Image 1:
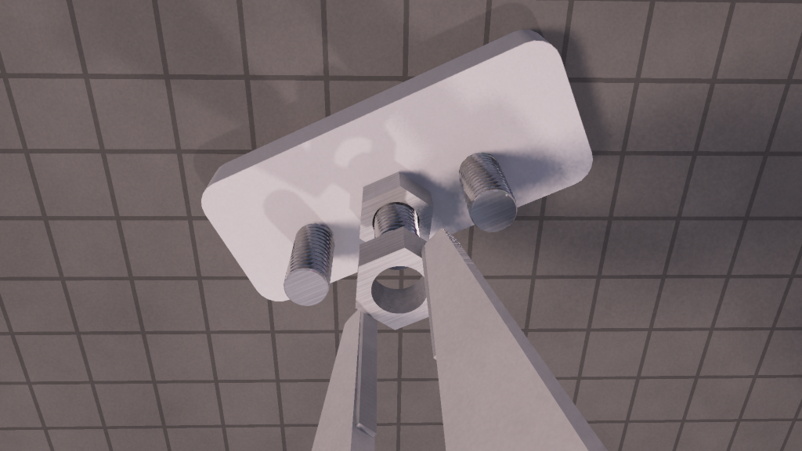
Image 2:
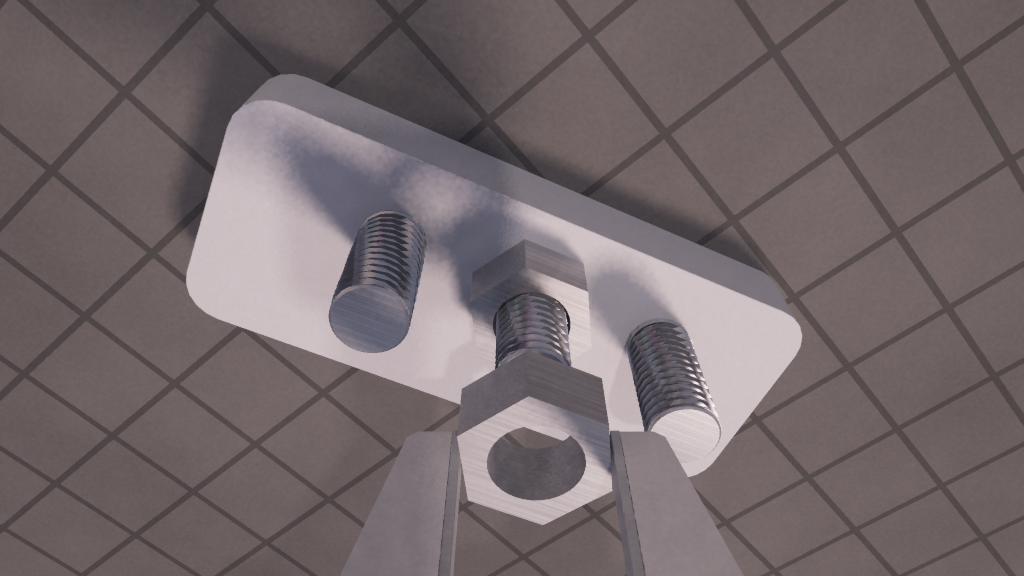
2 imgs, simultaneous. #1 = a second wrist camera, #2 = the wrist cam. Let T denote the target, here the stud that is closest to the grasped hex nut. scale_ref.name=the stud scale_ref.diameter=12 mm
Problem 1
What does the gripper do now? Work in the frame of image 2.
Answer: It's lined up and straight, so guide it straight on.
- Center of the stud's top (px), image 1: (397, 251)
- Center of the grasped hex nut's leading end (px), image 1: (398, 266)
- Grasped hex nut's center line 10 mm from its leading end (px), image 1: (399, 289)
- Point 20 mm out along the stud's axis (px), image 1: (399, 296)
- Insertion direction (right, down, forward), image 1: [-0.03, -0.47, 0.88]
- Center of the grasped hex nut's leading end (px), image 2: (534, 413)
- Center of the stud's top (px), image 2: (533, 381)
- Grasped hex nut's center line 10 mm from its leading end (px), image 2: (536, 463)
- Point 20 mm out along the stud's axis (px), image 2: (537, 477)
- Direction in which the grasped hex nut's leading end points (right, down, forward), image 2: [0.01, -0.50, 0.87]
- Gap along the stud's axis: 7.4 mm
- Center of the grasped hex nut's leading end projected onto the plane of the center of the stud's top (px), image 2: (533, 381)
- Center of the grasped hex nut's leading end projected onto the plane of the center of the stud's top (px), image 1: (397, 251)

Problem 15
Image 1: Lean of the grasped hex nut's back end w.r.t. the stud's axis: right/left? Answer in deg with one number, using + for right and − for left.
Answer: 0.4
